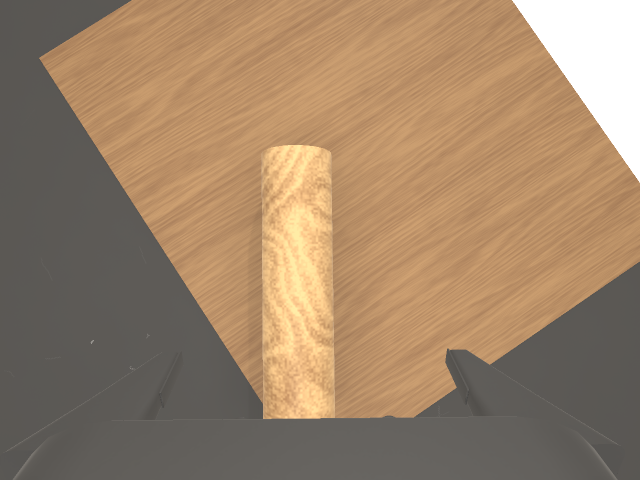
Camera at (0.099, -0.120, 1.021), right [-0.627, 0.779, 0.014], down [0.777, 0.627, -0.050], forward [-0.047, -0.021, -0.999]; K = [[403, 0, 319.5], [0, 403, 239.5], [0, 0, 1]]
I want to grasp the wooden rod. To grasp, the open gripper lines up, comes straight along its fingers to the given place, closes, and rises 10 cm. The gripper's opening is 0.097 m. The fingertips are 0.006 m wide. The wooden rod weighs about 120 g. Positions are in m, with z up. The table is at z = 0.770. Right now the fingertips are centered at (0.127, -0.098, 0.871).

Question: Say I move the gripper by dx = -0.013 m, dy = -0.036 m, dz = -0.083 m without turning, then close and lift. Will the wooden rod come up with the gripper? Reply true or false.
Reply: true

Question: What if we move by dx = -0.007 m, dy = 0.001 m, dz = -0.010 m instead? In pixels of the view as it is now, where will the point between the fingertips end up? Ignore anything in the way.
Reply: (328, 336)

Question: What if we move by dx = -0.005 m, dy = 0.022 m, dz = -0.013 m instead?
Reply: (366, 373)

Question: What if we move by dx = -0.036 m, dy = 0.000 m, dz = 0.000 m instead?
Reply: (376, 278)

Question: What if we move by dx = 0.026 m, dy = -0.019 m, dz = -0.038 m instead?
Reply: (247, 353)

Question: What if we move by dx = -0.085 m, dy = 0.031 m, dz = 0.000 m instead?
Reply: (521, 229)

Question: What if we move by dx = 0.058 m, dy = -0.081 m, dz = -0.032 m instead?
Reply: (90, 326)

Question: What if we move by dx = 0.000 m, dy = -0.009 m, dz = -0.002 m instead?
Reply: (295, 339)
